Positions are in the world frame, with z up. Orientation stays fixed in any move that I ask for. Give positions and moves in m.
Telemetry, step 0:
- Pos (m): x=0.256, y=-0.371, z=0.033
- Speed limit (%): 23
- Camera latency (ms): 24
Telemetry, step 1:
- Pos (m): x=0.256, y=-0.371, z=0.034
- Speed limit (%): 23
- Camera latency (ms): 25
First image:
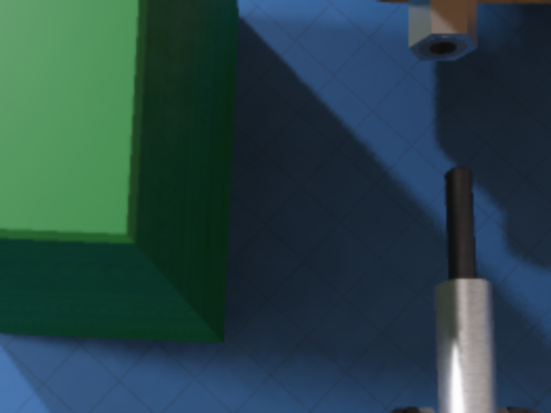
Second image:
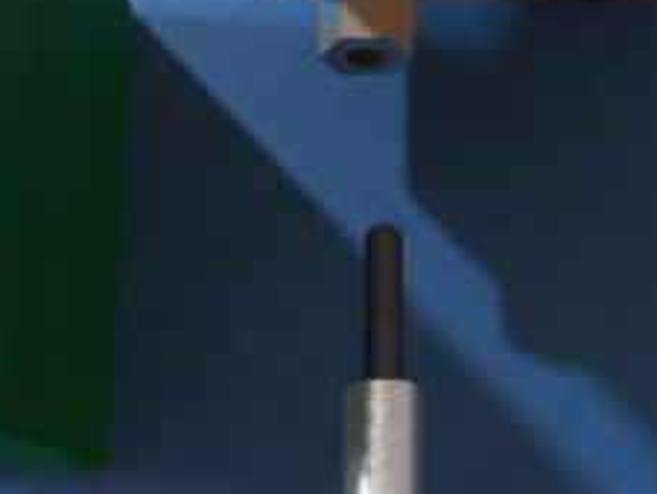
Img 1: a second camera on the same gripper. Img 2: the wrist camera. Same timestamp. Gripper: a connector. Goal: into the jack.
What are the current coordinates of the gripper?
x=0.256, y=-0.371, z=0.034
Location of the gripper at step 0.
x=0.256, y=-0.371, z=0.033
